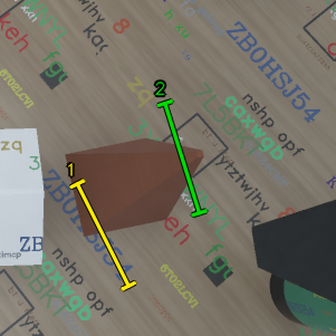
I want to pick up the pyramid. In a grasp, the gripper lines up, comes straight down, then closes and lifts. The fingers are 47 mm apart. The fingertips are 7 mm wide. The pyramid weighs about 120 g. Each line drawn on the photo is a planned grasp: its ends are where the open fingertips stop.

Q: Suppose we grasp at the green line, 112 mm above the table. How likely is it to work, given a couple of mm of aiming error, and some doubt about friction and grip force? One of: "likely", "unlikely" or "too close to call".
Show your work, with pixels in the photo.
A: Open fingertips: (164, 103) and (199, 213)
Way in: clear.
The fingers overlap it by 16 mm from their tips.
Width at the pads: 8 mm
Once gripped, the pads press on it about 10° from head-on.
Weight: about 120 g
Center of mass: (129, 181), 1 mm horizontally from the middle of where it's gripped
The pads can hold that.
Answer: likely
